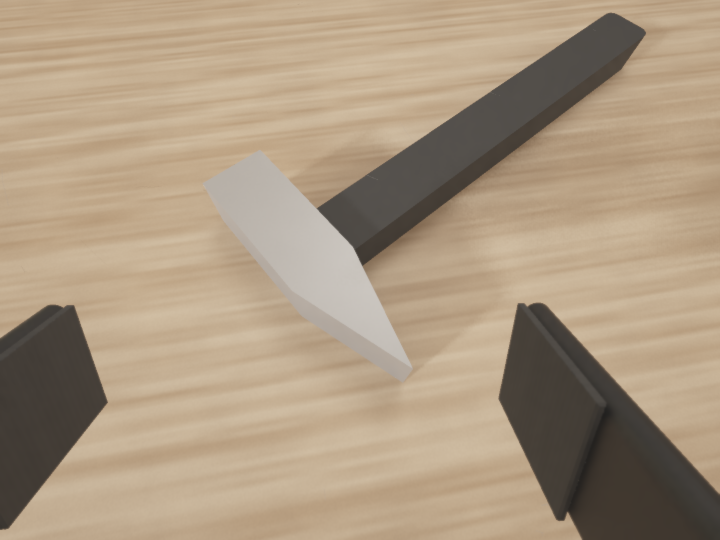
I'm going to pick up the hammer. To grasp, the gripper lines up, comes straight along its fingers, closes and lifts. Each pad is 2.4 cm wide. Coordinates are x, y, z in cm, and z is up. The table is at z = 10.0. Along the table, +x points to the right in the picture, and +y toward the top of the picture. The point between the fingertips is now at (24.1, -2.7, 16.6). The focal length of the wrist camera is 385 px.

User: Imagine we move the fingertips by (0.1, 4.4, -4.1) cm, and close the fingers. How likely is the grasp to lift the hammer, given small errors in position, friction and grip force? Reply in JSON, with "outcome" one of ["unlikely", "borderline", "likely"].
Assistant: {"outcome": "borderline"}
